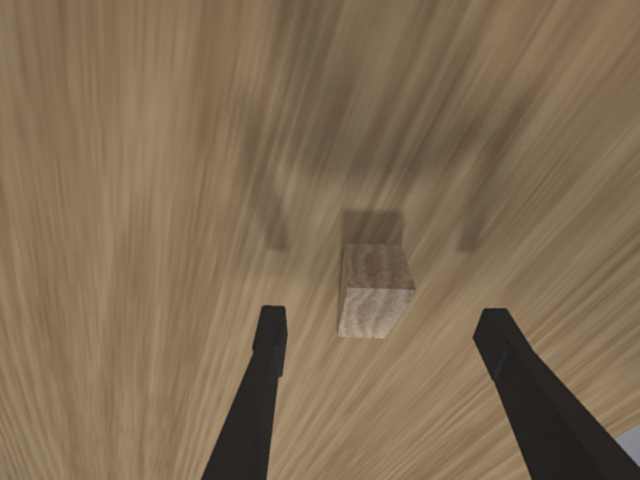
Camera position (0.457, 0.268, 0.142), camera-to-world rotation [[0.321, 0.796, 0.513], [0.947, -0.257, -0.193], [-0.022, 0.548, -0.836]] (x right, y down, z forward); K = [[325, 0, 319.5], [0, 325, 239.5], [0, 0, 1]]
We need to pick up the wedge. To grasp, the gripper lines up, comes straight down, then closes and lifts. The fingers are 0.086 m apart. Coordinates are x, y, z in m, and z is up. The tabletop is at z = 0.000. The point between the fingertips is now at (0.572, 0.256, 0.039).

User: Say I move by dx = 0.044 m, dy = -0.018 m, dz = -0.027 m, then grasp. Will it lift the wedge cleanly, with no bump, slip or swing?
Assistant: No.
